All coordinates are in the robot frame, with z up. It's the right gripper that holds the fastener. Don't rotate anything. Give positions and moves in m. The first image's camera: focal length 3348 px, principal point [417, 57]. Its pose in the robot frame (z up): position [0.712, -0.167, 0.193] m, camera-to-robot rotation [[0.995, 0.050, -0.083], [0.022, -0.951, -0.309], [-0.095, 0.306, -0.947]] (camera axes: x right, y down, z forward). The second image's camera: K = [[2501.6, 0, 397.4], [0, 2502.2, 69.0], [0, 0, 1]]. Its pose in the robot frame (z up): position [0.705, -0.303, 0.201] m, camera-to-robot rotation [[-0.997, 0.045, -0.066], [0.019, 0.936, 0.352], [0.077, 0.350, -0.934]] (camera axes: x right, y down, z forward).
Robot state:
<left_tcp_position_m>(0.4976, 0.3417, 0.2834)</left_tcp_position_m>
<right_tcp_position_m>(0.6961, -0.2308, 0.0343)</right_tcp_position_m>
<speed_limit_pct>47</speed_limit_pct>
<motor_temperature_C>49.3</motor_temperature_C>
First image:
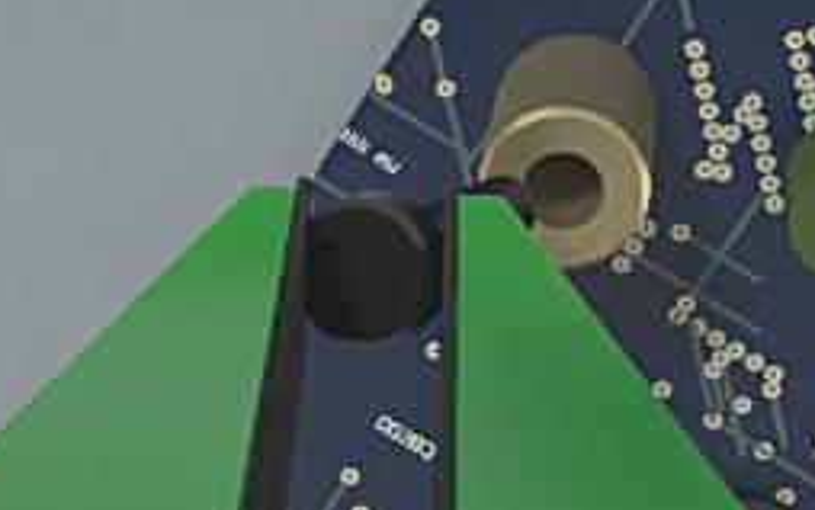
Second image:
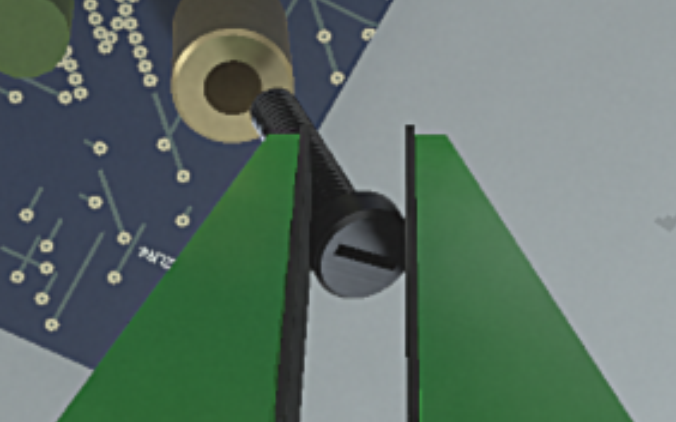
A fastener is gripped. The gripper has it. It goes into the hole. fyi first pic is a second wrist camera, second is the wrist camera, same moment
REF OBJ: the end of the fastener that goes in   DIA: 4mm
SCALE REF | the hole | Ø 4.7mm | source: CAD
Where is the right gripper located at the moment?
(0.6961, -0.2308, 0.0343)
